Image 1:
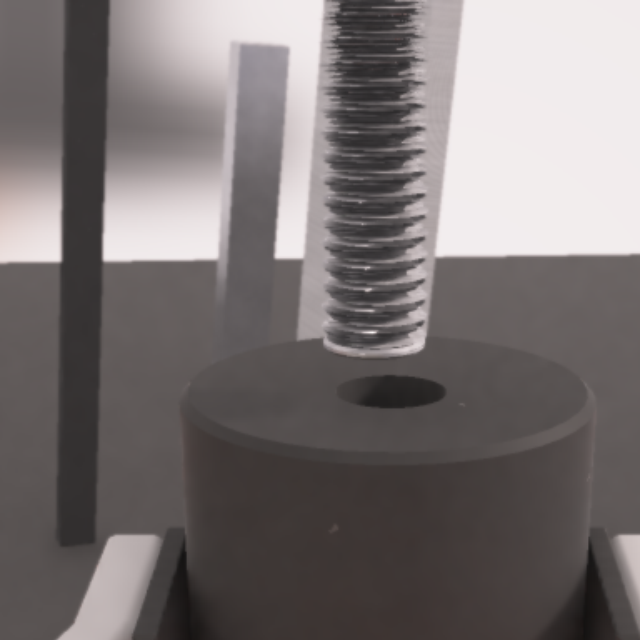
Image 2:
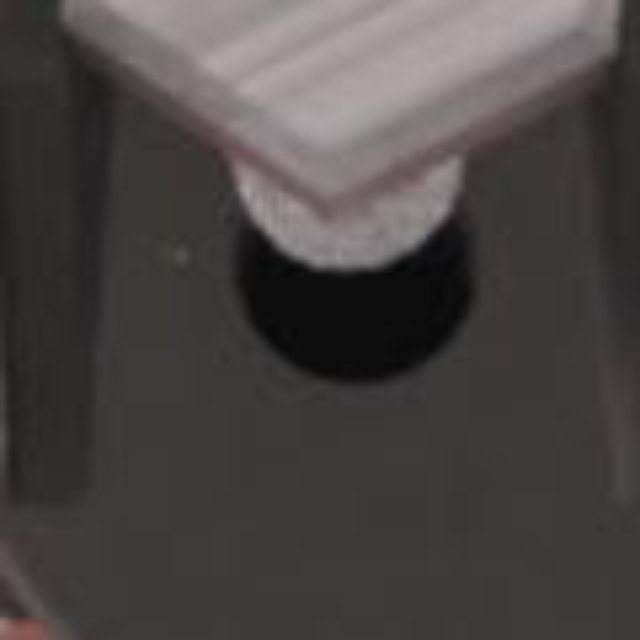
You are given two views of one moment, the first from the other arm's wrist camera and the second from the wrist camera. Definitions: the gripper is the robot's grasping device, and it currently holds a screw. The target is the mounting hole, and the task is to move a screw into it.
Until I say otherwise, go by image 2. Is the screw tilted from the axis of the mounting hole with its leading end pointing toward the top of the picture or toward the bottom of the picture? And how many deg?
0°
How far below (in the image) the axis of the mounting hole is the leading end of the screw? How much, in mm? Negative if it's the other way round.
-3.8
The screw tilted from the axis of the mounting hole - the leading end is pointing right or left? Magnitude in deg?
0°
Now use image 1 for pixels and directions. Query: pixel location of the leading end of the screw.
(374, 347)
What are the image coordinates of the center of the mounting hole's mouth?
(391, 391)
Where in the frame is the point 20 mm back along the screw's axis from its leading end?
(374, 131)
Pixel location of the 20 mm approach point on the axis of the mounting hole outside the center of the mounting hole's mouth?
(392, 186)
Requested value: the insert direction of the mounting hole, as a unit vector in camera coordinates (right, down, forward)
[-0.01, 0.95, 0.32]
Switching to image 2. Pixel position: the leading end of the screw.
(347, 156)
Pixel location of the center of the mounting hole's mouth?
(356, 257)
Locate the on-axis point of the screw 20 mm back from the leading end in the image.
(347, 93)
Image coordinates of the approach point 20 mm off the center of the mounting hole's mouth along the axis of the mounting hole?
(356, 208)
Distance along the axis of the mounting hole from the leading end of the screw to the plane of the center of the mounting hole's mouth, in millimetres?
5.4 mm
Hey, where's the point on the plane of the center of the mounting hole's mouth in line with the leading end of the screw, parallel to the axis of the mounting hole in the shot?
(347, 170)
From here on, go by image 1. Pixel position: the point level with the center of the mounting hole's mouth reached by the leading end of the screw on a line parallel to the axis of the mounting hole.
(374, 401)
